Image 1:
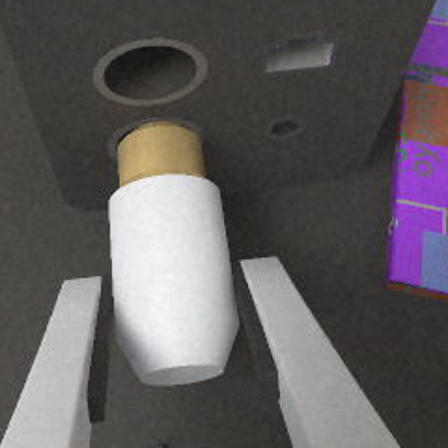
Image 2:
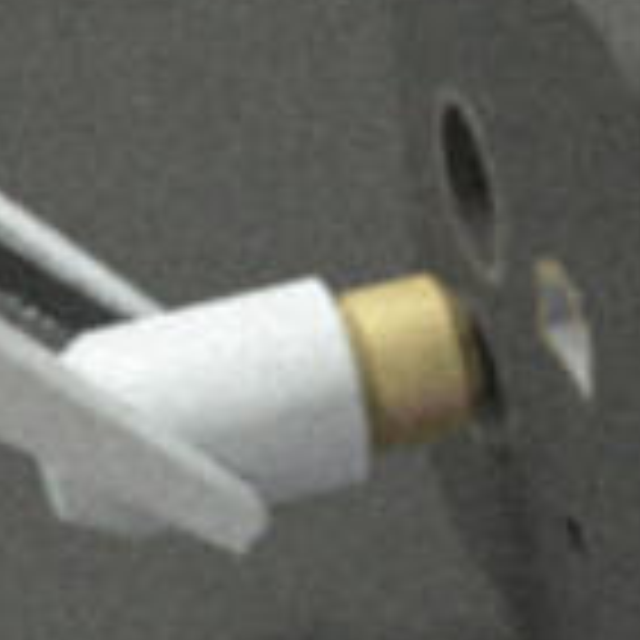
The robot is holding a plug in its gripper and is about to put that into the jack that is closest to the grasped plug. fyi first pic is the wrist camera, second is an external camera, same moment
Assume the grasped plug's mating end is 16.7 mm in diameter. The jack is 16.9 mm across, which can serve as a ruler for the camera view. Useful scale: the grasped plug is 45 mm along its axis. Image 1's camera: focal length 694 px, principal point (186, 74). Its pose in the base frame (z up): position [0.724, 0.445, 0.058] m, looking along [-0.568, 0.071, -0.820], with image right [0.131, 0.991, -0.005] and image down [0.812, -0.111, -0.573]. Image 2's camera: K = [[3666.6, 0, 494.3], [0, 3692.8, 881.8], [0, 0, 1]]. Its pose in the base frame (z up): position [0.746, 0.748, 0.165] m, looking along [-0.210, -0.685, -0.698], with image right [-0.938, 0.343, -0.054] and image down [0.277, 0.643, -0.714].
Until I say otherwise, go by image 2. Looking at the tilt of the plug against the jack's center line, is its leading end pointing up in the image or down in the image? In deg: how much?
1° down
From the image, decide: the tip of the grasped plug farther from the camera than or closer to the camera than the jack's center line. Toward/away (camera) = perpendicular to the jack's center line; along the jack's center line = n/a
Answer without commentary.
closer
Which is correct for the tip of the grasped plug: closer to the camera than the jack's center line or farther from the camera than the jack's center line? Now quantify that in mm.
4 mm closer
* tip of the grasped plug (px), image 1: (158, 136)
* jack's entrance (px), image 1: (156, 143)
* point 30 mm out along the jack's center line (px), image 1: (173, 283)
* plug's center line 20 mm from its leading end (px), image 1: (167, 230)
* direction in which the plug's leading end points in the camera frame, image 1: [-0.11, -0.81, 0.57]
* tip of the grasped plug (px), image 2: (464, 349)
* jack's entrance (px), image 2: (483, 389)
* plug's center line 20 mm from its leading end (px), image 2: (282, 394)
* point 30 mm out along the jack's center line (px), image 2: (214, 461)
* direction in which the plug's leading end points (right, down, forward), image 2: [0.95, -0.26, 0.20]
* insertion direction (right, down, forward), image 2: [0.94, -0.28, 0.21]
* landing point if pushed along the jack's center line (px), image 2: (481, 344)
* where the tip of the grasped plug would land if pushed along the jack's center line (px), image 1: (157, 128)
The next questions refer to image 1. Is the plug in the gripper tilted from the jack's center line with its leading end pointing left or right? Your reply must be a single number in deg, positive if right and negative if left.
1
